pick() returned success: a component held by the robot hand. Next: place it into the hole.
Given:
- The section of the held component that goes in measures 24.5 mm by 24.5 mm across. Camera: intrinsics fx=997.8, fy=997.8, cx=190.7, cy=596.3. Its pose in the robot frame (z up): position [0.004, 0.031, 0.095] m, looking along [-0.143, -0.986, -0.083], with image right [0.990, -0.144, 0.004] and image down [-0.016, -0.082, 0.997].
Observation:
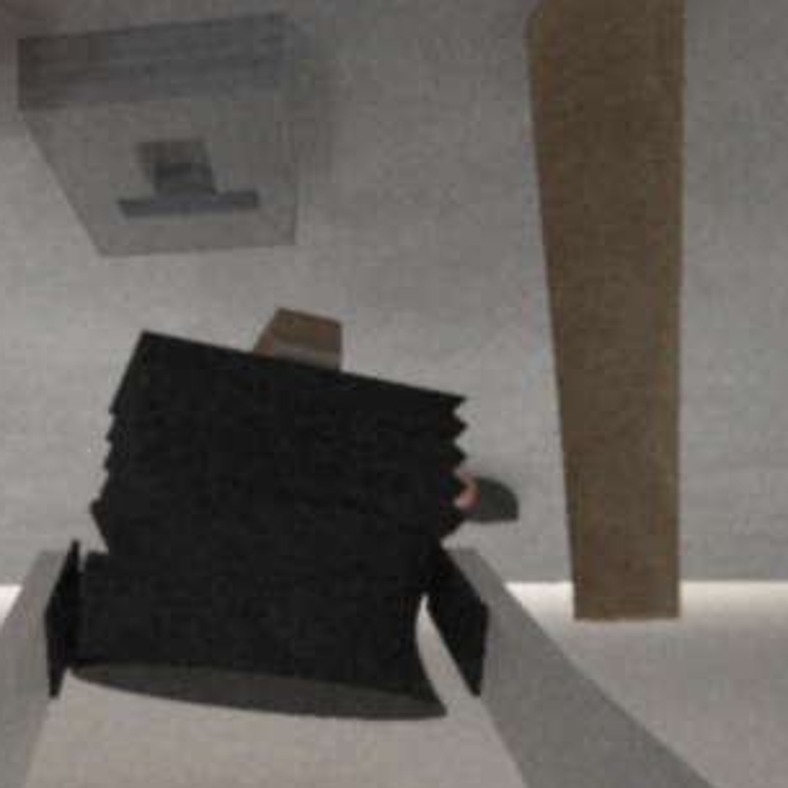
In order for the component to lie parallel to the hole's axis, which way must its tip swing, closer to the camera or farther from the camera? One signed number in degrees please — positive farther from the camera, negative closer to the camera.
-11

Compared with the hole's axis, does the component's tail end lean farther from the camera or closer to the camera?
Closer

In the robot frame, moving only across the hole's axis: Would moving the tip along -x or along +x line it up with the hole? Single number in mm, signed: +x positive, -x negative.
-16.7

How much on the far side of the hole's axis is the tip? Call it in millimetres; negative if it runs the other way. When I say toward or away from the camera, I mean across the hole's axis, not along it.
-0.9

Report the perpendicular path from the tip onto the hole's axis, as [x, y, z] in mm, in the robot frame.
[-16.7, 0.8, 0.0]

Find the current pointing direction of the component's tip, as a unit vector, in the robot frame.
[0.05, -0.20, -0.98]

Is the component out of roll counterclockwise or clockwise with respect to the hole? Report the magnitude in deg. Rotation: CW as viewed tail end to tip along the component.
Clockwise, 23°

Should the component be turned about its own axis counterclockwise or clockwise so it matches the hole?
Counterclockwise

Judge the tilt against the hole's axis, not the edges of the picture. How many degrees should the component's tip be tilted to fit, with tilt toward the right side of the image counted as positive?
-4°

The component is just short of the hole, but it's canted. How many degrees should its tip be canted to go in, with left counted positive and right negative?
+4°

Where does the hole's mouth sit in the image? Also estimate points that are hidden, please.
[181, 181]

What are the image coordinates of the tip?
[283, 350]

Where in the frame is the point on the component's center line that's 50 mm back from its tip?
[266, 647]

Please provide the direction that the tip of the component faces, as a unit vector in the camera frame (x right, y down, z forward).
[0.08, -0.96, 0.27]

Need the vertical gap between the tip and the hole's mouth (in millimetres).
29.6 mm

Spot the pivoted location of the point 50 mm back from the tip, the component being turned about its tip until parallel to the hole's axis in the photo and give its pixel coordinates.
[287, 655]

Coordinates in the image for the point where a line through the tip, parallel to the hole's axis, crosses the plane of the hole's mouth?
[281, 176]
